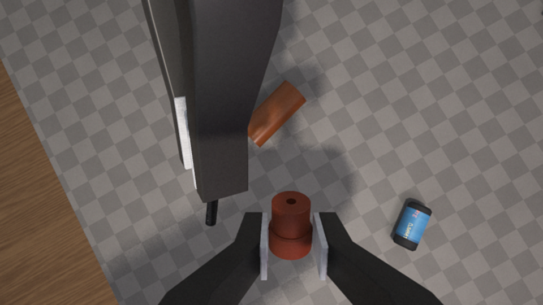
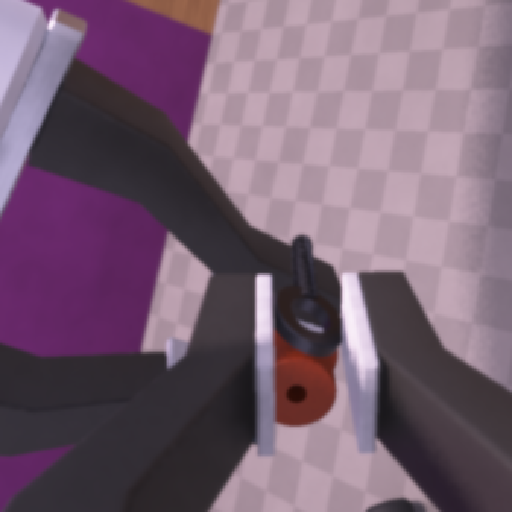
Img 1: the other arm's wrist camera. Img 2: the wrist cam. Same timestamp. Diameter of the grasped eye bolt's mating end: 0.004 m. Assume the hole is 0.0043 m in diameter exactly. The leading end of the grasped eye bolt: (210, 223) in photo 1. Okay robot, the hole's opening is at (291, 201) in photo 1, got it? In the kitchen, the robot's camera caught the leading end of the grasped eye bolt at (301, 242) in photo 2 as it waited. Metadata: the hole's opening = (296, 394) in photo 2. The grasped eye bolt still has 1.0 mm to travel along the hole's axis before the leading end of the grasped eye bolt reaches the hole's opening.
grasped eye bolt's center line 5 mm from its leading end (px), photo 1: (211, 212)
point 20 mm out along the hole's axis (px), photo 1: (292, 158)
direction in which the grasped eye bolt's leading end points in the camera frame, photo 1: [-0.16, 0.92, 0.37]
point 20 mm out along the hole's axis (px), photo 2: (301, 464)
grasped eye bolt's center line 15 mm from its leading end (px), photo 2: (305, 295)
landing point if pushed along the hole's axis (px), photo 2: (301, 240)
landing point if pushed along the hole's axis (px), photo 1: (210, 225)
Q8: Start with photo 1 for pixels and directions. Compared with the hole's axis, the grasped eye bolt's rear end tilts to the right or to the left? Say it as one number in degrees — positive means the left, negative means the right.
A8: -9.4
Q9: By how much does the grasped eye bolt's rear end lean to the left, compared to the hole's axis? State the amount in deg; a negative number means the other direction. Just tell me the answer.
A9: -9.4
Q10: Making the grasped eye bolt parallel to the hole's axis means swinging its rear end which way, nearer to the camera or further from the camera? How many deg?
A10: nearer, 3.8 degrees
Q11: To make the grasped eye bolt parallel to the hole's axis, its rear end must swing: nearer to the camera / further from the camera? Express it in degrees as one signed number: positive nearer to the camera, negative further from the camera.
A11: 3.8
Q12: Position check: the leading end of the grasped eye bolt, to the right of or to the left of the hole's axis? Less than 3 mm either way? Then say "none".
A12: left
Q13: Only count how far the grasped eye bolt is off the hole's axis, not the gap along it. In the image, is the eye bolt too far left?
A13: Yes
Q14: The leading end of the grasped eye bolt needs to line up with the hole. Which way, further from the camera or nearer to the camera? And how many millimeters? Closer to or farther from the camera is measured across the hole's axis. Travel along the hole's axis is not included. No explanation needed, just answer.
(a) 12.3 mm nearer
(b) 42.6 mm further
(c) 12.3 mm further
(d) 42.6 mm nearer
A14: c
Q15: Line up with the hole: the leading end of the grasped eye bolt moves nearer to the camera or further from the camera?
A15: further
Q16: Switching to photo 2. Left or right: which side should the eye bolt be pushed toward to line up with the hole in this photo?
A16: left
